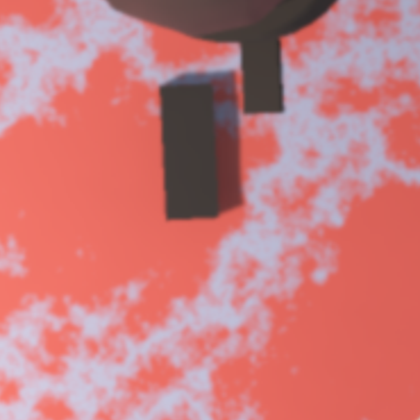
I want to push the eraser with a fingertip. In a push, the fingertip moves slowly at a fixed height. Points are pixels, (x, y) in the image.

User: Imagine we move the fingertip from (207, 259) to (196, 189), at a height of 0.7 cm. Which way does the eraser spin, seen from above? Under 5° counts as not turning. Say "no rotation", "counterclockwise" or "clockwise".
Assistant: no rotation
